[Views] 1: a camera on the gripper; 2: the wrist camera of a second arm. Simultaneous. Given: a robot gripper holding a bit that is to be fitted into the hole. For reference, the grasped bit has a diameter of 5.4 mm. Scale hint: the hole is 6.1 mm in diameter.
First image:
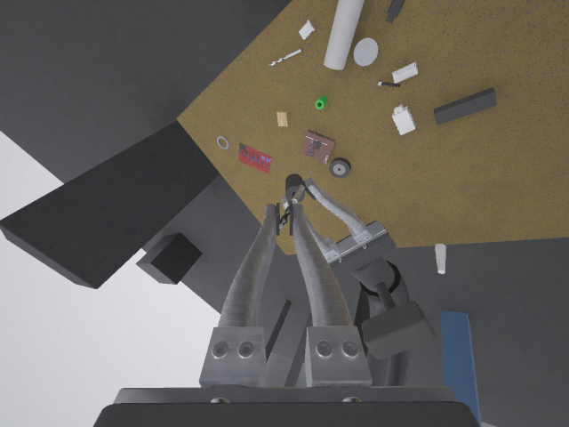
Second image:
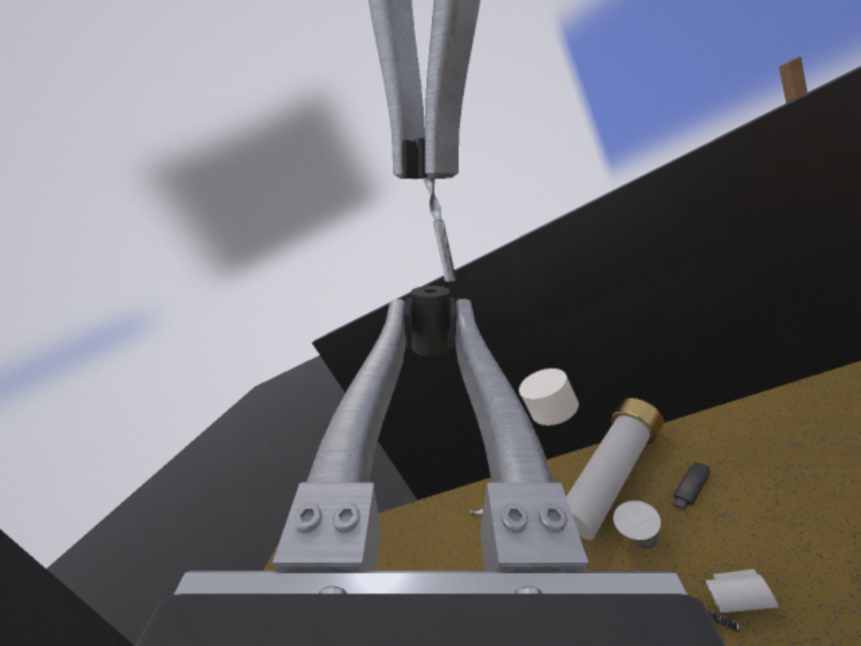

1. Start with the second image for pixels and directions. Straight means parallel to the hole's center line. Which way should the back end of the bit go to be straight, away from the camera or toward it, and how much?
Toward the camera, 10 degrees.
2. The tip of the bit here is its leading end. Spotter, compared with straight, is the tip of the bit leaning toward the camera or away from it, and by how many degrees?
Toward the camera, 10°
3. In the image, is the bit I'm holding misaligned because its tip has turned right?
Yes
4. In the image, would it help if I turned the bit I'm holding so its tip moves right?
No
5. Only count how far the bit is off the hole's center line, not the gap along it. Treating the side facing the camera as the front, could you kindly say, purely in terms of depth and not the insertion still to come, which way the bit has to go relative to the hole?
Toward the front
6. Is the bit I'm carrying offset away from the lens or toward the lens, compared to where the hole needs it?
It's offset away from the lens.
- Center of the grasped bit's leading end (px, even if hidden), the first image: x=301, y=187
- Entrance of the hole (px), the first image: x=295, y=194
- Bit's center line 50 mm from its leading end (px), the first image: x=286, y=216
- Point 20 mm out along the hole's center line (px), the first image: x=296, y=205
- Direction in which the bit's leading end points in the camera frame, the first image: [0.27, -0.50, 0.82]
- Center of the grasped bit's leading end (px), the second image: x=451, y=281
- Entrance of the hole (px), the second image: x=430, y=290
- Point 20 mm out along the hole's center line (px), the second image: x=429, y=247
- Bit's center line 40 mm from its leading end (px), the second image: x=432, y=194
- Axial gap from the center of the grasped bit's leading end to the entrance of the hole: 3.6 mm
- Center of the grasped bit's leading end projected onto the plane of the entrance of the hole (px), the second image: x=451, y=288
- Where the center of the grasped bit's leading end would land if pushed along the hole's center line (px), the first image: x=301, y=185
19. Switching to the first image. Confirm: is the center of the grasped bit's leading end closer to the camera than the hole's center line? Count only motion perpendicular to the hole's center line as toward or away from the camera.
Yes
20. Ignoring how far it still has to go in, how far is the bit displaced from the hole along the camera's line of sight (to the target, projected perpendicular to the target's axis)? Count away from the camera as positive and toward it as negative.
-8.6 mm
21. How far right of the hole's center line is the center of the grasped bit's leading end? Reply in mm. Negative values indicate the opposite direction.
6.4
